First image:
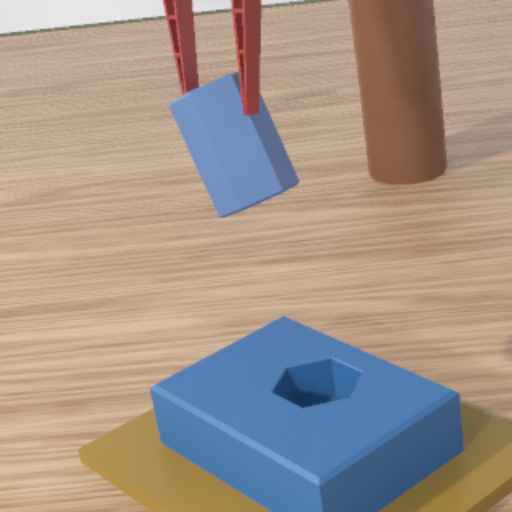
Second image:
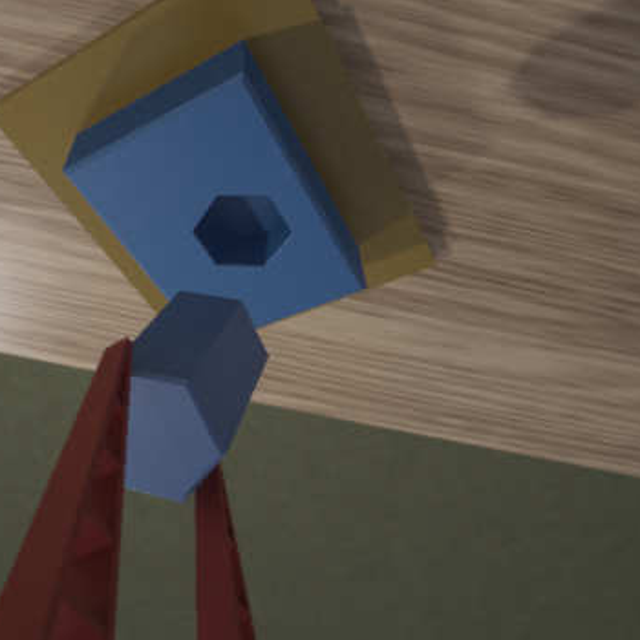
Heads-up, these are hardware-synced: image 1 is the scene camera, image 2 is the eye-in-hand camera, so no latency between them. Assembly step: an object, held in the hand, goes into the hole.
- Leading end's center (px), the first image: [260, 201]
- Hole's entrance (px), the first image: [317, 381]
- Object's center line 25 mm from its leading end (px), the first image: [235, 146]
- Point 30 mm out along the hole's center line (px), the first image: [309, 321]
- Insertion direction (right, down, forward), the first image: [0.11, 0.90, 0.43]
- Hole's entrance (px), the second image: [242, 232]
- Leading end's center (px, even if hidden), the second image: [208, 343]
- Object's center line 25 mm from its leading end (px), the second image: [182, 382]
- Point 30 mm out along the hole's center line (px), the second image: [242, 280]
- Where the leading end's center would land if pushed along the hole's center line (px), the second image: [216, 193]
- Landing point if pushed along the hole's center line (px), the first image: [285, 365]
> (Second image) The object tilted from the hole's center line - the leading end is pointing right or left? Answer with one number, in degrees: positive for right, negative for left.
+13
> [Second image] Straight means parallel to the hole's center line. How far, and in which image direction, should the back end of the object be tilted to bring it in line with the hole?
13° to the right
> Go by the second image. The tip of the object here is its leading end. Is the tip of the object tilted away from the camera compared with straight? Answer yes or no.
yes
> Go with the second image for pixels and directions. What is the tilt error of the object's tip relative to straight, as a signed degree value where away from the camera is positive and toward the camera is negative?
+22°
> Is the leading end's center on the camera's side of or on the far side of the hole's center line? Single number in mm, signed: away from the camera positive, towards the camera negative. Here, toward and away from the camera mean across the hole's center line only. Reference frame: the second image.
-19
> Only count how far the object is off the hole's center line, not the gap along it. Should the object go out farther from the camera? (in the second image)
Yes
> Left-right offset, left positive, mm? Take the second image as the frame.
11 mm
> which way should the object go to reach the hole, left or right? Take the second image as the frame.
right
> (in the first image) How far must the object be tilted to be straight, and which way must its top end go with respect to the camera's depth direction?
20 degrees, top end toward the camera
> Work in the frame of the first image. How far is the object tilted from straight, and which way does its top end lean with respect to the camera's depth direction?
20 degrees, top end away from the camera
